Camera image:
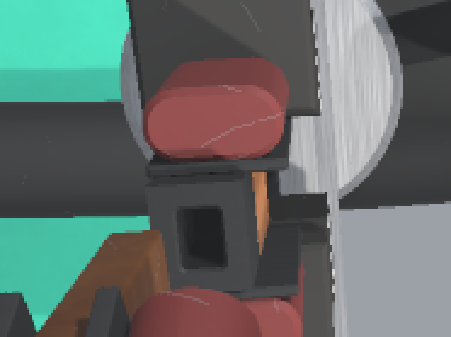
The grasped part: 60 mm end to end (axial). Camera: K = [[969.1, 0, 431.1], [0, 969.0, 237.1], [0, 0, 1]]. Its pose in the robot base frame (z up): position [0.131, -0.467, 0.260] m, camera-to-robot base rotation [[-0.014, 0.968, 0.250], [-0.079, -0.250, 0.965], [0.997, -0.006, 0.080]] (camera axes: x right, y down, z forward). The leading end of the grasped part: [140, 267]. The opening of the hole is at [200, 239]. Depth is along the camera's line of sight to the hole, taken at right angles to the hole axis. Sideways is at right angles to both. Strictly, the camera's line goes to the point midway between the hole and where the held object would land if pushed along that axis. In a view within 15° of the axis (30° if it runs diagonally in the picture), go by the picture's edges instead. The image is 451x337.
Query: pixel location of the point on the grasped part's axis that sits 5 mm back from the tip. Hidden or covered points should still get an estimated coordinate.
[130, 284]
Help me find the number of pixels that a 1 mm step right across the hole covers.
7.3
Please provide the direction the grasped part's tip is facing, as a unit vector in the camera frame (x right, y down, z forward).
[-0.07, -0.33, 0.94]
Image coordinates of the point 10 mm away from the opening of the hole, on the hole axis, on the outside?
[190, 258]
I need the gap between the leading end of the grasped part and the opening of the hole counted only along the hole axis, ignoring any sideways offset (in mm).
28.9
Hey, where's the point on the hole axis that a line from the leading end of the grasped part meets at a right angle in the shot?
[168, 304]
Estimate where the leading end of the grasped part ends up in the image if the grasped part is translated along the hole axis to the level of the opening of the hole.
[178, 208]
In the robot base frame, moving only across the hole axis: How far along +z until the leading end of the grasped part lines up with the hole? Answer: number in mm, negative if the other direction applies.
2.8
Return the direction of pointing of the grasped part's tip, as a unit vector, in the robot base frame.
[-0.08, 1.00, 0.00]
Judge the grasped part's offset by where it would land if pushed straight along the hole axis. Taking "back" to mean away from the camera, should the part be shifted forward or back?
back
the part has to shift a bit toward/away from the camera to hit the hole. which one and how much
away, 2.4 mm
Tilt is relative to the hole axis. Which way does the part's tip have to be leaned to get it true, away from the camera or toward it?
Away
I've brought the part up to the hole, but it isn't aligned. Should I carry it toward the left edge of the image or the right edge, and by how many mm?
The right edge, 4.6 mm
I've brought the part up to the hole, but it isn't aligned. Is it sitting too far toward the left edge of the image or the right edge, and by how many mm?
The left edge, 4.6 mm
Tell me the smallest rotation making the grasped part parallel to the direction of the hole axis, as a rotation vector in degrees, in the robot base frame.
[-2, 0, -5]
